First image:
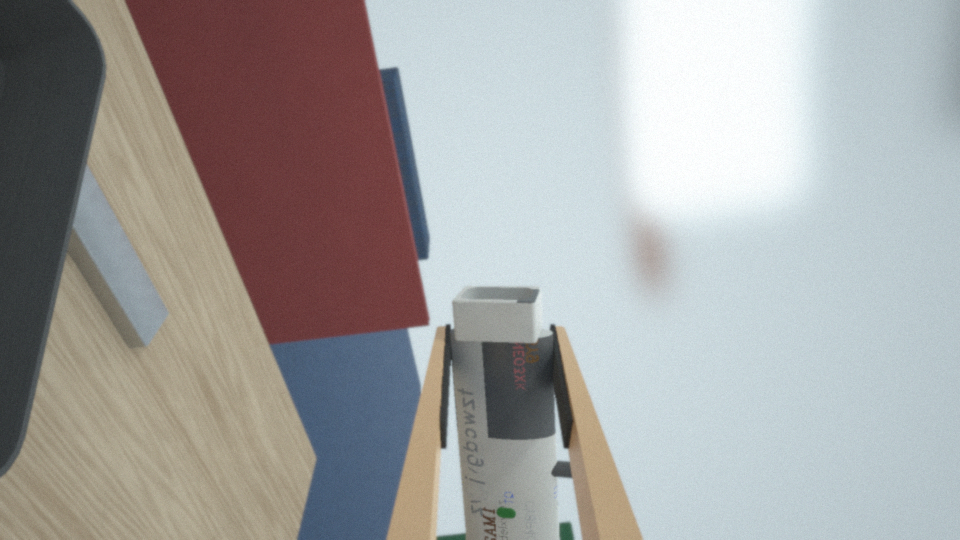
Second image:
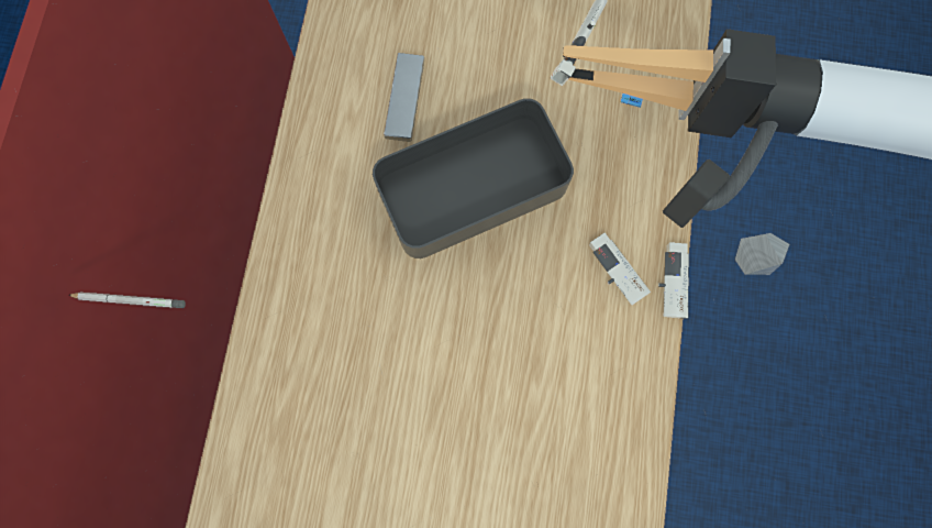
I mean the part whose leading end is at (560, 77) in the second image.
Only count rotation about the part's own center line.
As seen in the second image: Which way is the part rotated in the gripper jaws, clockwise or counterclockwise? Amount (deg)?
14° clockwise

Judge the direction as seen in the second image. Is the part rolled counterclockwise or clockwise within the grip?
Clockwise

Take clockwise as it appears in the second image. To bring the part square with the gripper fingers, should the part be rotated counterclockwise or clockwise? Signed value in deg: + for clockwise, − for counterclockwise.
-14

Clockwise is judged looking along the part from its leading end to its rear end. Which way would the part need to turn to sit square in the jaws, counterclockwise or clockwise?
Counterclockwise
